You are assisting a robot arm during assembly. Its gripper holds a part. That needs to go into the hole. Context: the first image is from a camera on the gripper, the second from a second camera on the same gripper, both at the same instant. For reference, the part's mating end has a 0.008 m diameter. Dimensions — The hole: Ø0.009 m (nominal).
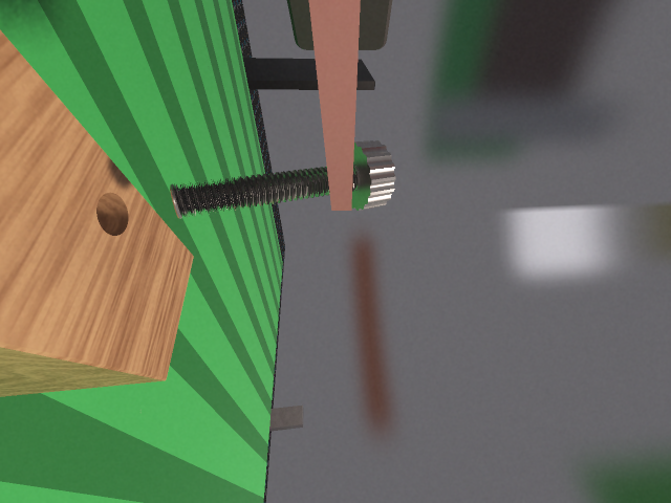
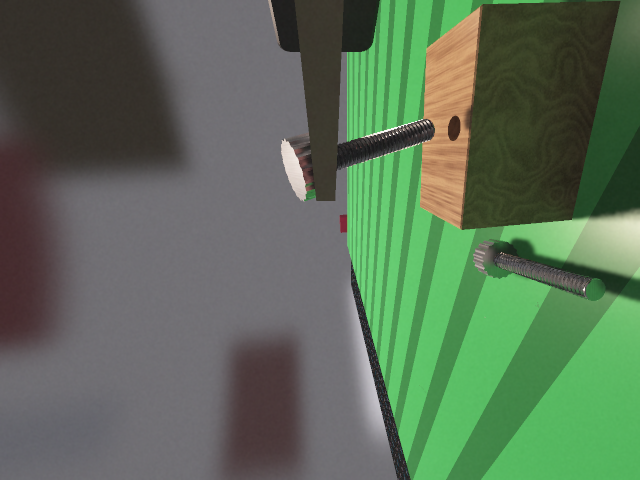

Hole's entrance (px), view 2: [453, 128]

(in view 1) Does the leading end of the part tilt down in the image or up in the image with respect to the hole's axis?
Down
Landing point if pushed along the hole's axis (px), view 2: [457, 127]
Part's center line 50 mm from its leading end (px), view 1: [369, 175]
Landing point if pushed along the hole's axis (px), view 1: [117, 203]

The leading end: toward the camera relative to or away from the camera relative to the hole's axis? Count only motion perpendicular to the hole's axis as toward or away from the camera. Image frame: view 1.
Away

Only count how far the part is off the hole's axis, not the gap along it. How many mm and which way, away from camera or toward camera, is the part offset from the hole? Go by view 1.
1.6 mm away from the camera.
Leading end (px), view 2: [427, 129]
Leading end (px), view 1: [174, 201]
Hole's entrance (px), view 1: [113, 214]
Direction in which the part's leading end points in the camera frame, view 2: [0.88, -0.35, 0.31]
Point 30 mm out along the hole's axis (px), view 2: [375, 133]

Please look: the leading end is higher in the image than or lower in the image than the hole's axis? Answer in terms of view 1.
Higher

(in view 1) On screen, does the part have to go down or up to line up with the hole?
Down

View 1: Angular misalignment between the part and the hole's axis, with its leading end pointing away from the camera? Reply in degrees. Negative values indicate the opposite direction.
-20
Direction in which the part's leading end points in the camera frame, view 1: [-0.88, 0.21, -0.42]
